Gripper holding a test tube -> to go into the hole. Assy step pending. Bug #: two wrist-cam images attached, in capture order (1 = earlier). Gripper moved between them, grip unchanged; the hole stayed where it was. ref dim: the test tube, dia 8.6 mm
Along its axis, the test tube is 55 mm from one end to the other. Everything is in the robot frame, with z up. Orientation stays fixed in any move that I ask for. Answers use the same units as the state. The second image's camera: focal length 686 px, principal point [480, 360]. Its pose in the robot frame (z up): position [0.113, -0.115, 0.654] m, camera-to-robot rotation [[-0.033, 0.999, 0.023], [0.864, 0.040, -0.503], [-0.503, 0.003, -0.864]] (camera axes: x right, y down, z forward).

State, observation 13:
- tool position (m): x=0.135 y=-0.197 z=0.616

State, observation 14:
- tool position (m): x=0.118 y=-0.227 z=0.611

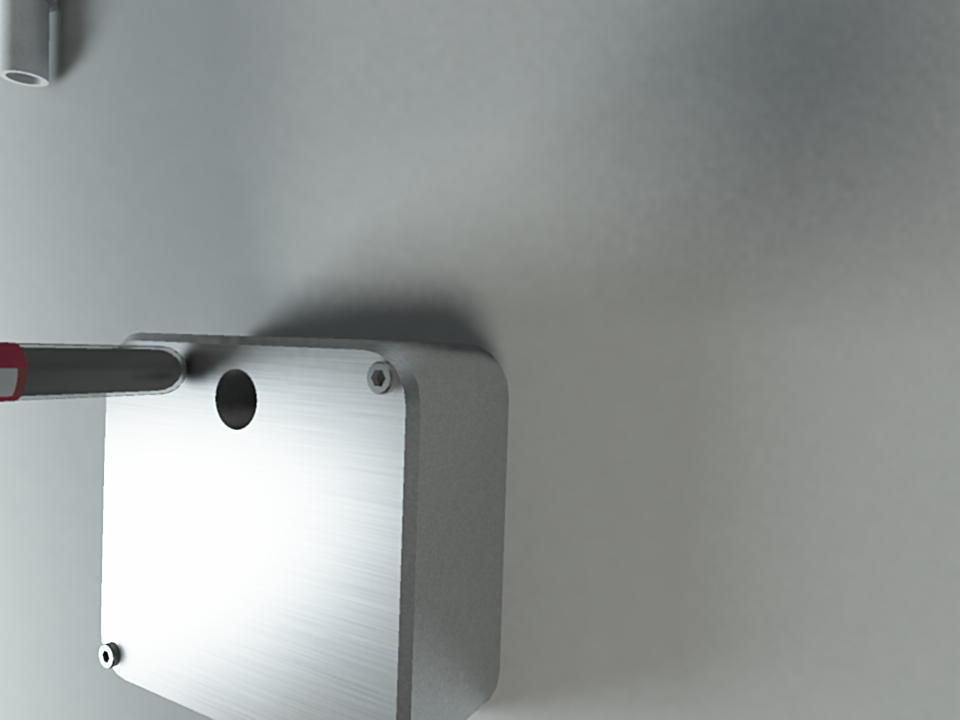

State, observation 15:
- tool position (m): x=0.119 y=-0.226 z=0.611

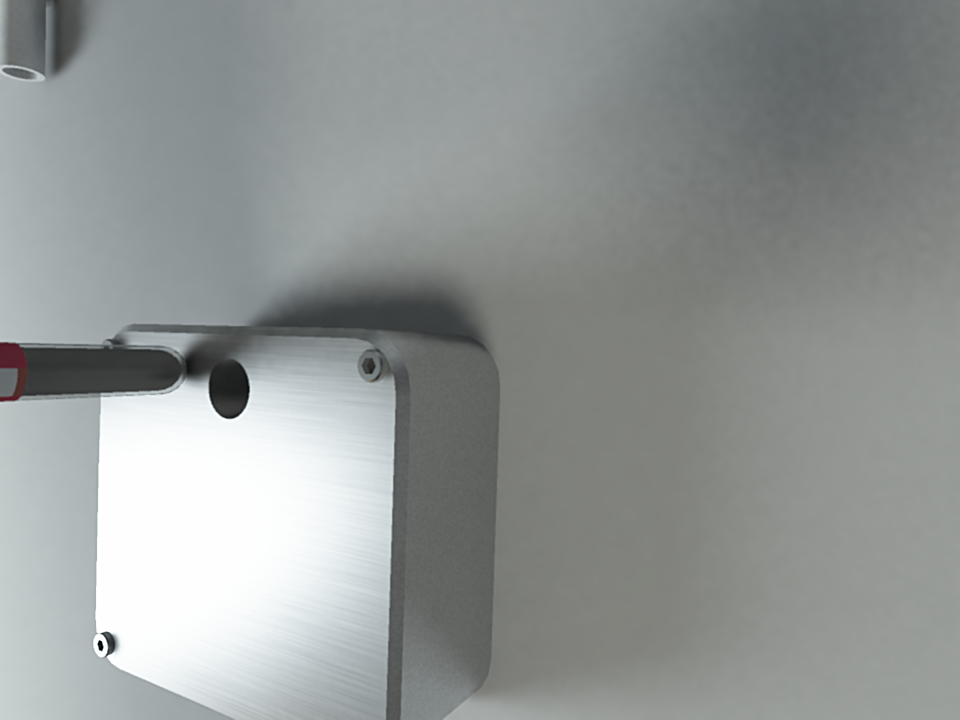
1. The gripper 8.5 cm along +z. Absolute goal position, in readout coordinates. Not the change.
x=0.119 y=-0.226 z=0.696

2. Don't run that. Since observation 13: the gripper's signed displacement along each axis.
x=-0.016 y=-0.029 z=-0.005

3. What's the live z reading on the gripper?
0.611 m
